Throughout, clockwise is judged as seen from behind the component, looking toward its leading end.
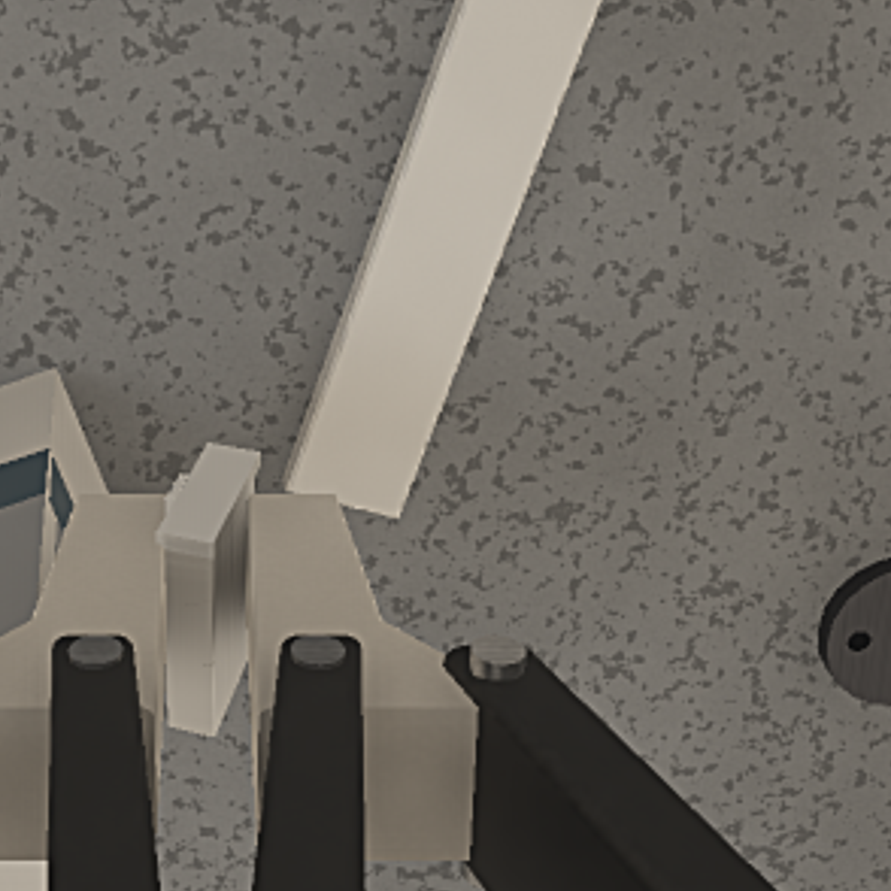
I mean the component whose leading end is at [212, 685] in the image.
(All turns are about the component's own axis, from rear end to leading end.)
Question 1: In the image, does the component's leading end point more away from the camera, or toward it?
Away
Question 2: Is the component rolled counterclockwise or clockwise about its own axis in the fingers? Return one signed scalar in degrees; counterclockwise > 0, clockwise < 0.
-18
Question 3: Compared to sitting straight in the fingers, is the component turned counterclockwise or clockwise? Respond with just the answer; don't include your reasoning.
Clockwise
